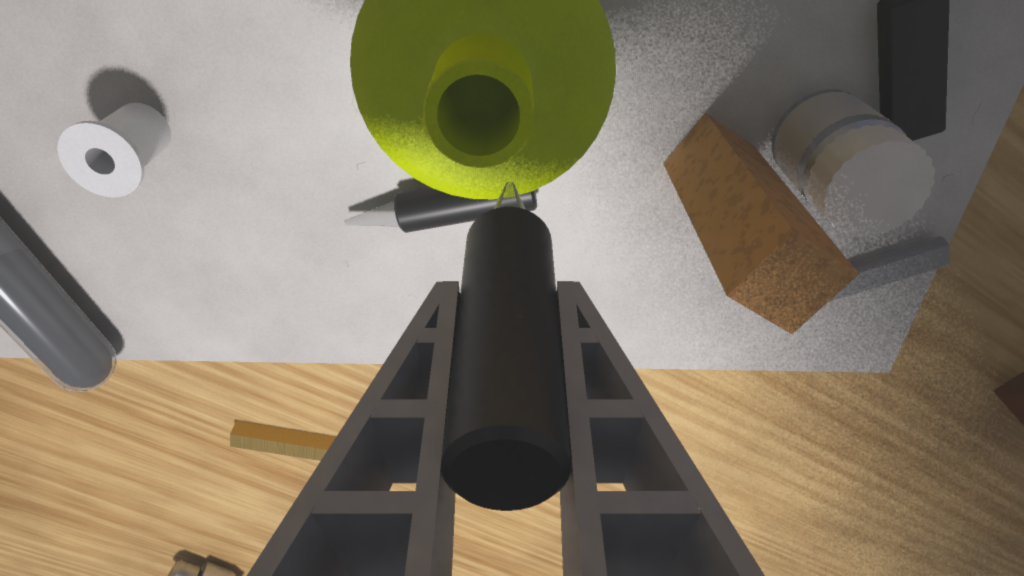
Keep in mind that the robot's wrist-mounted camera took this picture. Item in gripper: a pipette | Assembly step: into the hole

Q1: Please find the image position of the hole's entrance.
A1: (478, 116)

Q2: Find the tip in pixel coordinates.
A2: (509, 185)

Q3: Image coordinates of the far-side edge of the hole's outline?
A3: (476, 155)

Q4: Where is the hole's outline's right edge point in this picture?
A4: (520, 119)

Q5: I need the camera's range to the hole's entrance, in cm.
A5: 13.0 cm

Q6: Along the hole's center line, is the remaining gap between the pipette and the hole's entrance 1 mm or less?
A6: No

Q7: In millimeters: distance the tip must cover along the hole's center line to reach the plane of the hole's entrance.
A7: 10 mm

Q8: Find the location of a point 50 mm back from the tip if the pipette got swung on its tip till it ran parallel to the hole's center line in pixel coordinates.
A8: (508, 355)

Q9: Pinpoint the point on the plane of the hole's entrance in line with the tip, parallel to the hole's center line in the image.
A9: (510, 165)

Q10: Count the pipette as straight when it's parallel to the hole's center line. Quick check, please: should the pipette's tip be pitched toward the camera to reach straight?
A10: No

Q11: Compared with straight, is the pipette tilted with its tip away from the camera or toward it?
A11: It's tilted with its tip toward the camera.

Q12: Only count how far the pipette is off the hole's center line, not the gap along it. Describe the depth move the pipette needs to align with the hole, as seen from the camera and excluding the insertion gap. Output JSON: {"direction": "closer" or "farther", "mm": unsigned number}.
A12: {"direction": "closer", "mm": 10}

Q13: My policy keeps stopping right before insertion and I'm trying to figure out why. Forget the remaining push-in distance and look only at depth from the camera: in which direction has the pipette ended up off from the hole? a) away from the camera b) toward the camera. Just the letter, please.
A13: a
